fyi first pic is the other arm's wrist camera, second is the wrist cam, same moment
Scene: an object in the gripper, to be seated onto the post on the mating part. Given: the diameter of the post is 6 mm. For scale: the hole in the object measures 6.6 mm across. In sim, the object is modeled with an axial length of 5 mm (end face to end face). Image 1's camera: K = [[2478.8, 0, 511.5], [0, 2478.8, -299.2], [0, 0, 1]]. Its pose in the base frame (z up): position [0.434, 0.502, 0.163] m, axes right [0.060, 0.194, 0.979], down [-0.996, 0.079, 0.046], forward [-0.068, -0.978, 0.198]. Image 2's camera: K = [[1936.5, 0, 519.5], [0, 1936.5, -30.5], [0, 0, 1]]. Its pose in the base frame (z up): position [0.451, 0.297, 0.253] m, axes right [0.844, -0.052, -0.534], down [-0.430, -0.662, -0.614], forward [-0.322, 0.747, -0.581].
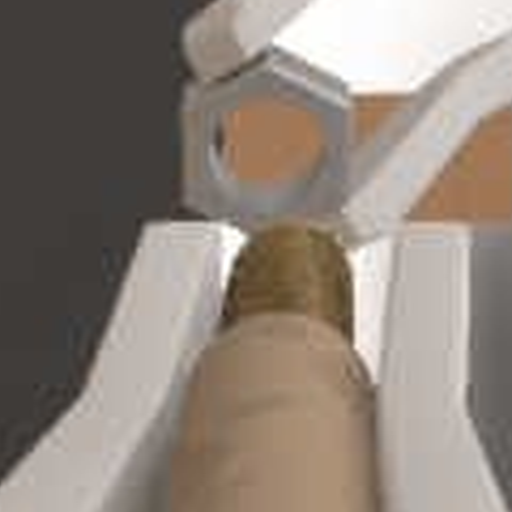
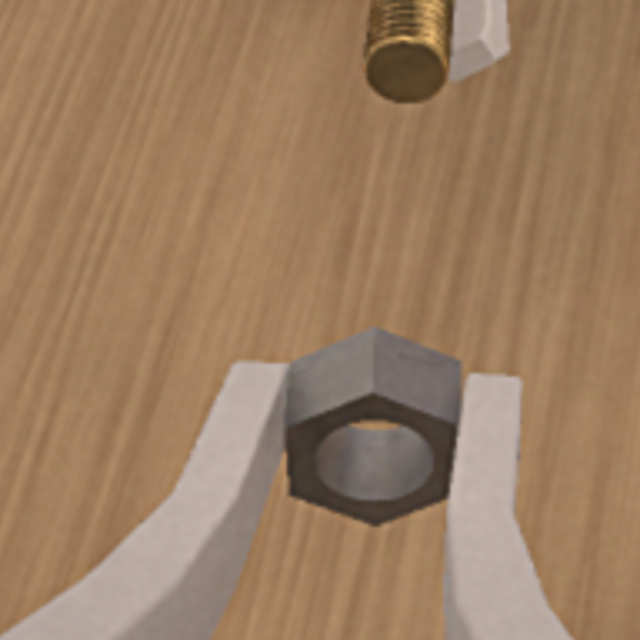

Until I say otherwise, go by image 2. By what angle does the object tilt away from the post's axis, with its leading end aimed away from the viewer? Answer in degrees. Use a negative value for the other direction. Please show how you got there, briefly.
Leading end at (376, 391)
10 mm back along its center line: (371, 534)
If it were straight, that would be at (361, 534)
The difference has a component of 0.0 px toward the viewer
At about 12.25 px/mm, that's 0.0 / 12.25 = 0.0 mm
Its tail end leans asin(0.0 / 10) = 0° that way
Answer: 0
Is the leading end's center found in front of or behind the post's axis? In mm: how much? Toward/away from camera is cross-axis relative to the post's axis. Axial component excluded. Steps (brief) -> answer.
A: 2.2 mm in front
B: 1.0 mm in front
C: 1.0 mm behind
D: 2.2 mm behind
Image 2: leading end at (376, 391), post at (405, 72)
Image 1: leading end at (268, 155), post at (290, 280)
Let g be the gap along the axis, d the offset away from image 2's camera, and s the offset to the right in image 2
s ≈ 0.3 mm
In image 2 it looks 18.2 mm out along the axis: 0.62 g + 0.78 d = 18.2
In image 1 it looks 6.8 mm out along the axis: 0.3 g - 0.62 d + 0.72 s = 6.8
Solving: g = 26.6 mm, d = 2.2 mm
Answer: D
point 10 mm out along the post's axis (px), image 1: (295, 219)
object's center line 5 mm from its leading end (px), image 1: (268, 130)
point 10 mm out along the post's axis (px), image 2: (395, 170)
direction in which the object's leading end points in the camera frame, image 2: [-0.03, -0.58, 0.81]
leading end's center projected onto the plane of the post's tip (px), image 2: (407, 97)
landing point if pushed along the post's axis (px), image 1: (248, 302)
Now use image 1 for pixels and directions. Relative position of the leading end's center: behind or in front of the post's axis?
behind
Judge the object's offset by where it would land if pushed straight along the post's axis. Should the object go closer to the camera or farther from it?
Closer
